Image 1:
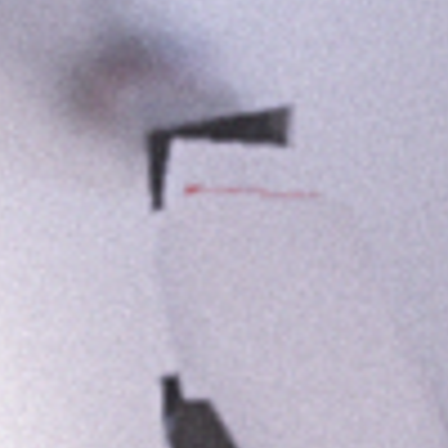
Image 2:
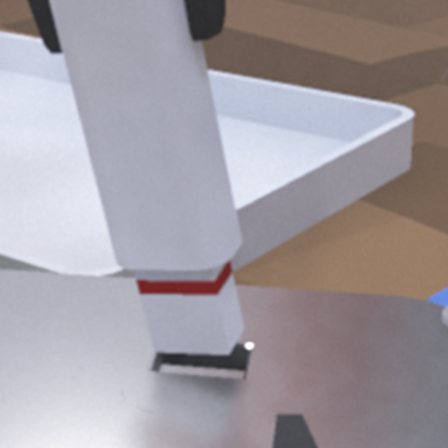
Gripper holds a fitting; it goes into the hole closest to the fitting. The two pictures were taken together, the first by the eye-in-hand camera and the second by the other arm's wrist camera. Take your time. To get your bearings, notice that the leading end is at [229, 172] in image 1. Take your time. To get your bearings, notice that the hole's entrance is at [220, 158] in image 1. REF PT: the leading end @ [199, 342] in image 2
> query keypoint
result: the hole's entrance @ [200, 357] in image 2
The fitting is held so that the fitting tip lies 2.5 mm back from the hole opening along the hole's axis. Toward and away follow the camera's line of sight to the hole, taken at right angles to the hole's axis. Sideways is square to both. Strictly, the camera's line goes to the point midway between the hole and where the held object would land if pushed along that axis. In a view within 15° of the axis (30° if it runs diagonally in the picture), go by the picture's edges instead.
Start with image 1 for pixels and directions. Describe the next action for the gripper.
Swing the fitting's tail end 8.0° right and 6.1° away from the camera, pivoting on its leading end. Roll it 10.9° counterclockwise, as seen from its tail end. Then slide it straight in.
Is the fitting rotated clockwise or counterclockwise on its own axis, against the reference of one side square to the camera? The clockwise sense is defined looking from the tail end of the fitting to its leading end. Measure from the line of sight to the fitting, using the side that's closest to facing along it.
clockwise
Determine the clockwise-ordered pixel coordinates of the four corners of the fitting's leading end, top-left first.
[174, 139], [294, 148], [284, 205], [165, 197]
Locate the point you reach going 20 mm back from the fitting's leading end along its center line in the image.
[271, 292]
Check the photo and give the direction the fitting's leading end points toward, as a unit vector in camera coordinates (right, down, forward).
[0.00, -0.44, 0.90]
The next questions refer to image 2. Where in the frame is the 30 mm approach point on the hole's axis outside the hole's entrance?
[194, 150]
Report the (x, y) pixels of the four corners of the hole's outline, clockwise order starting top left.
[160, 338], [250, 345], [243, 377], [149, 369]
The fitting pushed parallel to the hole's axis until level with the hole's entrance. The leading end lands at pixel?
[200, 357]
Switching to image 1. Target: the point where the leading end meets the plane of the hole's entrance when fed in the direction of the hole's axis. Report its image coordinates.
[220, 160]
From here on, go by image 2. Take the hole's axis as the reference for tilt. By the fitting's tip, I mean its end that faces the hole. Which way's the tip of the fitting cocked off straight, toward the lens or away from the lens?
Toward
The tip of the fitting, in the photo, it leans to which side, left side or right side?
right
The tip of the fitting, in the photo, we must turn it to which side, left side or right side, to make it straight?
left
